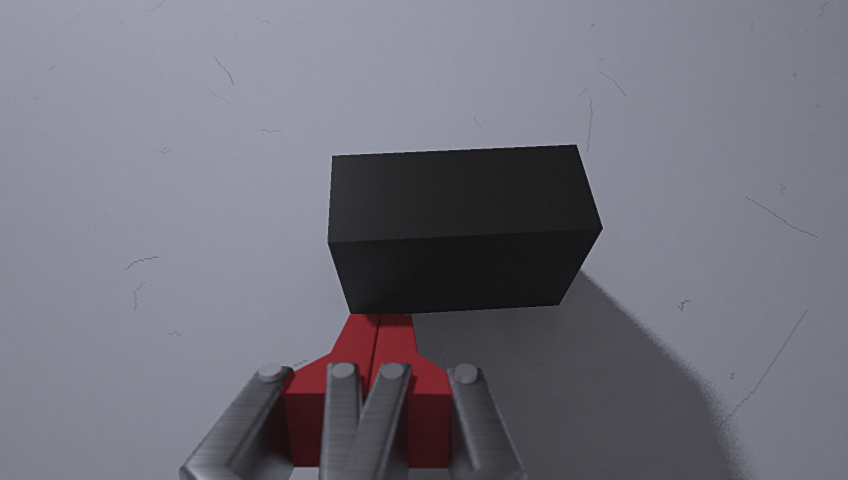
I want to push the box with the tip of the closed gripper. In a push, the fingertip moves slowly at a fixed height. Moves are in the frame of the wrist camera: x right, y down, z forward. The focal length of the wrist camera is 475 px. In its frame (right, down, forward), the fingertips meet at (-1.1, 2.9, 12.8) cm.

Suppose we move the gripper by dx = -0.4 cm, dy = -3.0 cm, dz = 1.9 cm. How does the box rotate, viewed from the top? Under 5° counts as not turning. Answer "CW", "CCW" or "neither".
CW

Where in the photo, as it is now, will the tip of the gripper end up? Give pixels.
(373, 236)

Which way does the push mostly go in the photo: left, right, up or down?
up
